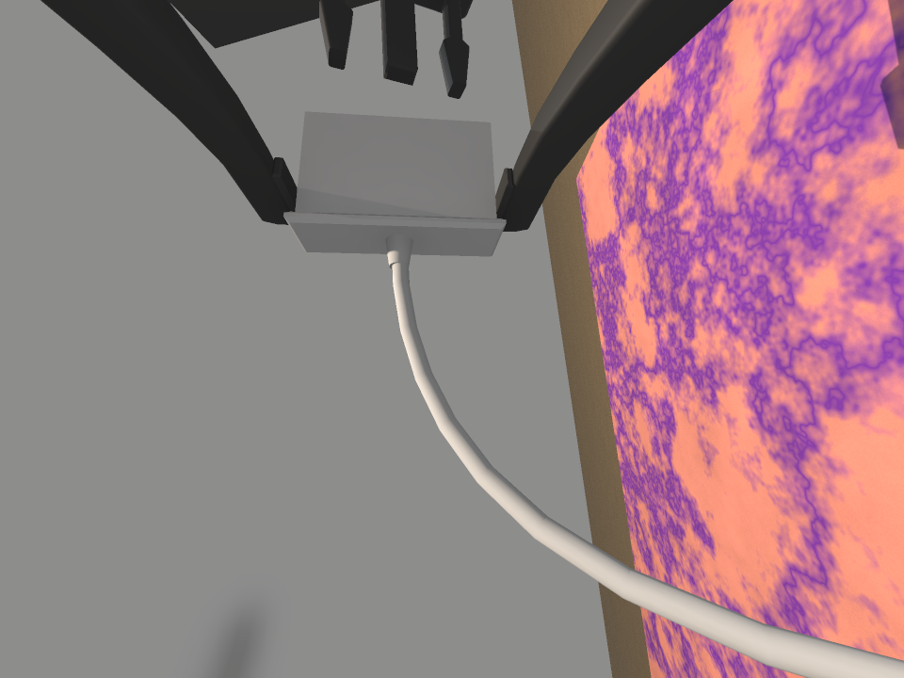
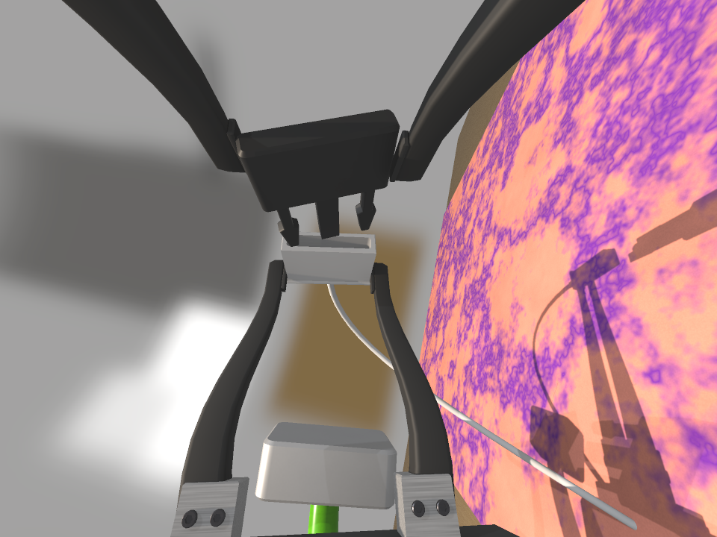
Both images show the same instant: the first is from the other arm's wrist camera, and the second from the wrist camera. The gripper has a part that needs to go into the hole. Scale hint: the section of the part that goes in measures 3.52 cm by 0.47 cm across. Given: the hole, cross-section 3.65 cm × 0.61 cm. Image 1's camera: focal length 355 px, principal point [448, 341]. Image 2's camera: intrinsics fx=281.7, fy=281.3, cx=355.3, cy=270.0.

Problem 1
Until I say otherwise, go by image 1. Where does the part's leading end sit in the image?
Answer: [400, 75]

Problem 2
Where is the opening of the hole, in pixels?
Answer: [400, 134]

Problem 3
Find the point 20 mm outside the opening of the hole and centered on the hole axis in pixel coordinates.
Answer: [401, 68]

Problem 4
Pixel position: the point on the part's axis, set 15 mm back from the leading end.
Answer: [397, 18]

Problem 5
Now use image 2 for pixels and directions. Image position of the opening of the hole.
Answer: [329, 241]

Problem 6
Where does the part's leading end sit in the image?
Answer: [329, 232]

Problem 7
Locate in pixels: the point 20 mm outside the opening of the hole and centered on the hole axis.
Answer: [329, 209]

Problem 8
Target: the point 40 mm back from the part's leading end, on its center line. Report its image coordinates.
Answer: [321, 153]

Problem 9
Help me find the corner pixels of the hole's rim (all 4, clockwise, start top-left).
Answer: [287, 234], [370, 237], [371, 248], [286, 245]

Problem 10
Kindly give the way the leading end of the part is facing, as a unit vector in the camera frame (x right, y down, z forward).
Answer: [-0.04, 0.40, 0.92]

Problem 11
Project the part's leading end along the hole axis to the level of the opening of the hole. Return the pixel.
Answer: [329, 250]

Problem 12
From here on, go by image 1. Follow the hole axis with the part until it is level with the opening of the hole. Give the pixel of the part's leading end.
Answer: [400, 117]

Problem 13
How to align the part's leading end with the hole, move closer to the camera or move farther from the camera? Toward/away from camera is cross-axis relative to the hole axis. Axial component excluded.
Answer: Farther

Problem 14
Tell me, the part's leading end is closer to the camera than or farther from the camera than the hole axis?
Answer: Closer

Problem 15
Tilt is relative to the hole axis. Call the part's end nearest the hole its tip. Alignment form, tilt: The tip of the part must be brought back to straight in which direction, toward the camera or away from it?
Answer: The tip must be brought back 7° toward the camera.

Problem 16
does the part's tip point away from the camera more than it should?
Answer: yes

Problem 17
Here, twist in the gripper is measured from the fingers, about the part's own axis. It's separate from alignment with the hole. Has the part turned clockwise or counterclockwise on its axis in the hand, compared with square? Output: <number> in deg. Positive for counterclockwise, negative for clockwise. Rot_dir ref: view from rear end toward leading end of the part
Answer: 15

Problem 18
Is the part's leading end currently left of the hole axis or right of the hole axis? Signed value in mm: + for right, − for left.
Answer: -0.3

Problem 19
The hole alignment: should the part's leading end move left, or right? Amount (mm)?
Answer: Right, 0.3 mm

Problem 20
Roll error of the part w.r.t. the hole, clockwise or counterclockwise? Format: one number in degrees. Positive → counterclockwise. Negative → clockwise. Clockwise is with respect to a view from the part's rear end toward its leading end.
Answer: 15

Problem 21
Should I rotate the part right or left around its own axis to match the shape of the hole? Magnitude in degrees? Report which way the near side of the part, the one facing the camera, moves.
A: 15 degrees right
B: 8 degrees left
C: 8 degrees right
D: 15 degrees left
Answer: D
